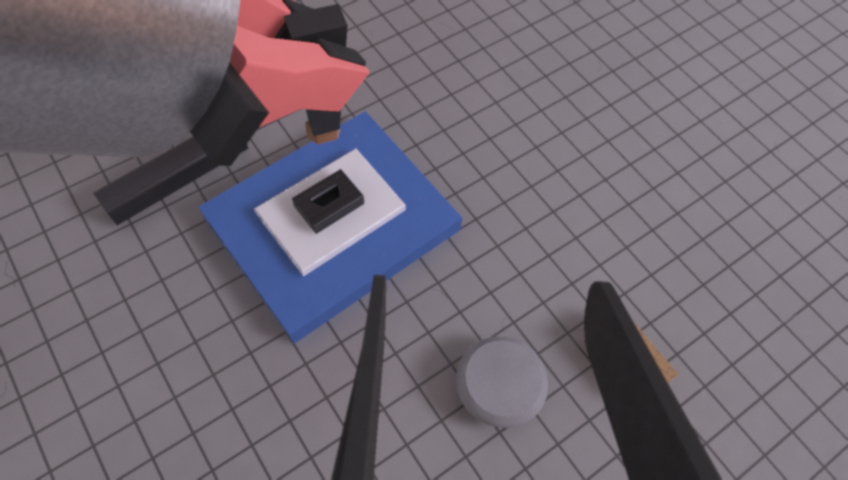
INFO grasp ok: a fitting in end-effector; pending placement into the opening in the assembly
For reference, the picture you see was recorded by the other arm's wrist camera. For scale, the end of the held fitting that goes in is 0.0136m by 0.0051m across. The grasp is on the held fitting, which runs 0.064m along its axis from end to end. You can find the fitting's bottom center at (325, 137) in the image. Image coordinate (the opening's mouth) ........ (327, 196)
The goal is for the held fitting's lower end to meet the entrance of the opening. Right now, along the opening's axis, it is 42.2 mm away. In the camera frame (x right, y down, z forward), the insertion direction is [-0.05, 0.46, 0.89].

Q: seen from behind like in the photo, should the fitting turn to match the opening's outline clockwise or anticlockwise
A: anticlockwise

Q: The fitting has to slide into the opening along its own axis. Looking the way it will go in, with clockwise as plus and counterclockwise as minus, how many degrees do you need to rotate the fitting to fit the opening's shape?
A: -17°

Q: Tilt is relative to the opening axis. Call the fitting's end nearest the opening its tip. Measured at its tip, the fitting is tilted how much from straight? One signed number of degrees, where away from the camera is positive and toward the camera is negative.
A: +4°

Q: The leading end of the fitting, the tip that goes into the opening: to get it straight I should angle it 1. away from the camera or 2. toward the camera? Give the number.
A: 2

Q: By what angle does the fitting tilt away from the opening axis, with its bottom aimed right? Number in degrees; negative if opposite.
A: -2

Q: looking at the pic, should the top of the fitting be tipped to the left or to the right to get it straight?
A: left

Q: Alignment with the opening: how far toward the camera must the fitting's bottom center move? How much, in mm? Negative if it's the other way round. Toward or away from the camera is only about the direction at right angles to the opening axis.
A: 1.4

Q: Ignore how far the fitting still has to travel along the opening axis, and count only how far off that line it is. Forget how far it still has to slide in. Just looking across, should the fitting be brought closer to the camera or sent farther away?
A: closer

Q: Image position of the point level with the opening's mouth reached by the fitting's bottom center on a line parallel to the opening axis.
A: (333, 192)

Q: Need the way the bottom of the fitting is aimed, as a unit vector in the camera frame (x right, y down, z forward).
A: [-0.10, 0.40, 0.91]

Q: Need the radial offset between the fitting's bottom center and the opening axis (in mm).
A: 3.1 mm
